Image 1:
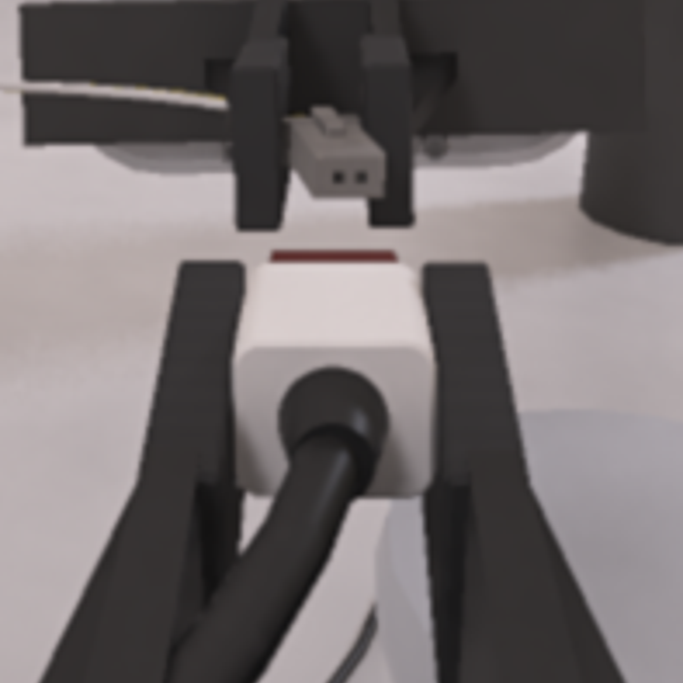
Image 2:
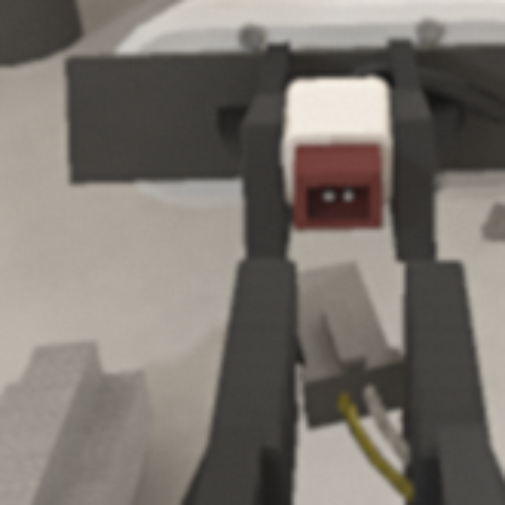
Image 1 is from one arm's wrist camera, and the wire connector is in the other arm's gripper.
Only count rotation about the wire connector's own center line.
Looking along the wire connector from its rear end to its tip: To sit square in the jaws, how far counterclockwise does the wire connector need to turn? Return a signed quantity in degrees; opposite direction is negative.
-4

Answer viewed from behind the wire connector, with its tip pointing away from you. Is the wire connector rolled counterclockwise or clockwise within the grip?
Counterclockwise

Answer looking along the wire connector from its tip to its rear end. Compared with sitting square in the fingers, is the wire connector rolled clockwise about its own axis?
Yes

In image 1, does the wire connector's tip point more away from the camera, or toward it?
Toward
